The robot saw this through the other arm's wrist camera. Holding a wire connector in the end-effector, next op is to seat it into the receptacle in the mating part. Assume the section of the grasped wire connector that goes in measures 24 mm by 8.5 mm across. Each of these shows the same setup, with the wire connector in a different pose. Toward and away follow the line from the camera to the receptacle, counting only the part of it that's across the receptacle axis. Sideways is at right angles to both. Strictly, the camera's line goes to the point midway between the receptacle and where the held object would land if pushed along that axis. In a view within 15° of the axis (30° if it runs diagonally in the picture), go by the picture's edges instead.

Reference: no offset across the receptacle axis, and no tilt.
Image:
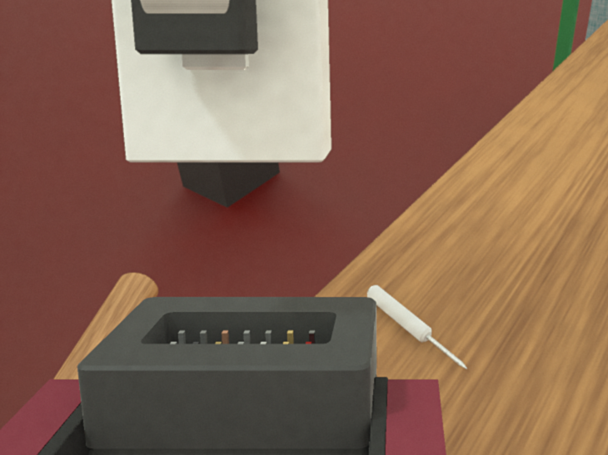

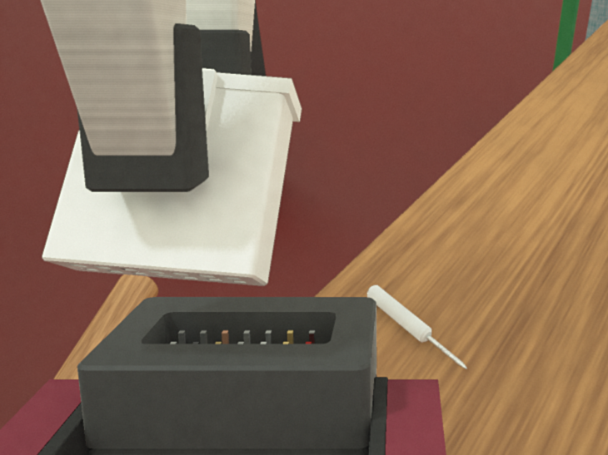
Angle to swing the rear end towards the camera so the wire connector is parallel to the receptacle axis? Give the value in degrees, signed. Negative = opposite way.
27.7
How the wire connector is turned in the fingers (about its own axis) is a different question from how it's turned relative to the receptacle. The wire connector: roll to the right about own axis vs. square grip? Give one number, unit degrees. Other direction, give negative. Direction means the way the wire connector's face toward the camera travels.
-1.4
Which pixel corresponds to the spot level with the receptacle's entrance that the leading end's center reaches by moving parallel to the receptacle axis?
[166, 358]

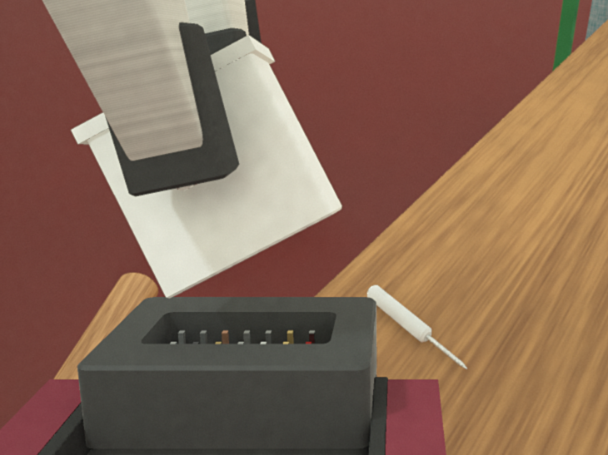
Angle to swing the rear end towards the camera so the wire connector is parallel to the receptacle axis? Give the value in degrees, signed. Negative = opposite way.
19.3
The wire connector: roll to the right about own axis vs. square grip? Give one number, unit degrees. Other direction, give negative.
2.7
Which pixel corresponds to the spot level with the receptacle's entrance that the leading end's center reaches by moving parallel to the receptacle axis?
[262, 326]

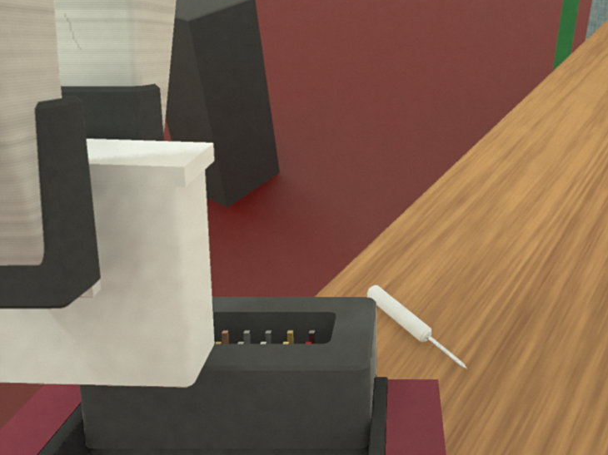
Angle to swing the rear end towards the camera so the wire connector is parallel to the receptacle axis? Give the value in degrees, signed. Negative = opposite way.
-5.2
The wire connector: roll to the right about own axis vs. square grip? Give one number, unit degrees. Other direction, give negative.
0.1
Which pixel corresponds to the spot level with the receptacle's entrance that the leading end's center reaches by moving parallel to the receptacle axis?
[99, 382]

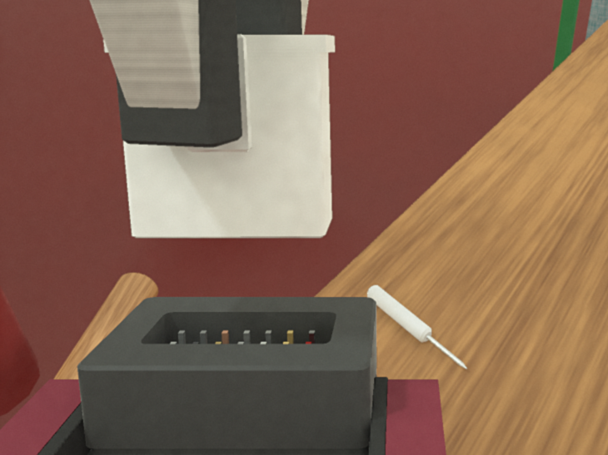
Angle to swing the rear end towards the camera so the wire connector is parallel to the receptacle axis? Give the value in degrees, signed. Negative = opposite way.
0.0
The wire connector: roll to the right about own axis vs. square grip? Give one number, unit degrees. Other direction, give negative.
13.6
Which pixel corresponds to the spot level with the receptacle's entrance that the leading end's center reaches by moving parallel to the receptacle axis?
[242, 327]

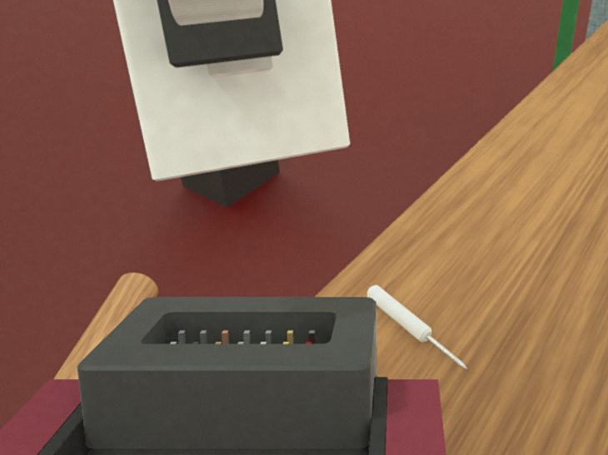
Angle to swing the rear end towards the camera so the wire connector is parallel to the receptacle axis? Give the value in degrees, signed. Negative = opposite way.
-1.0
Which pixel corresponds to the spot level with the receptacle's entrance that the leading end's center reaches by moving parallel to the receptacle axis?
[261, 324]

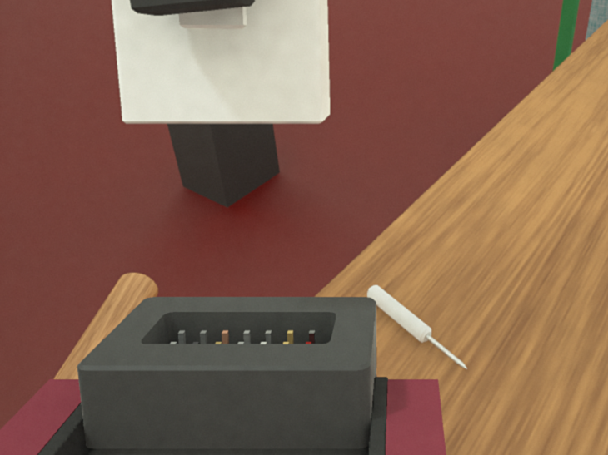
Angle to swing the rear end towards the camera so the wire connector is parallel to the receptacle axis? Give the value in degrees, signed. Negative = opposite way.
0.0
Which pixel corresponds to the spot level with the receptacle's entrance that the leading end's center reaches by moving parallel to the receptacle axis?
[242, 326]

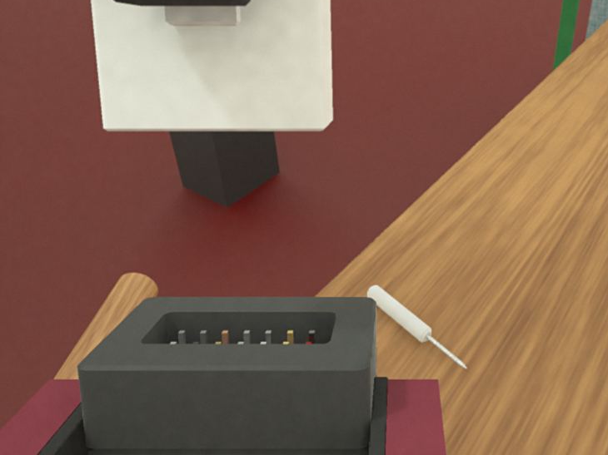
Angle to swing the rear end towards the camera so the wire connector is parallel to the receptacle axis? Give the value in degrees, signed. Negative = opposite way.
0.0
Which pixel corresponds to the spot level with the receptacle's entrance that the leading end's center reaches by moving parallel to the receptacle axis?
[237, 353]
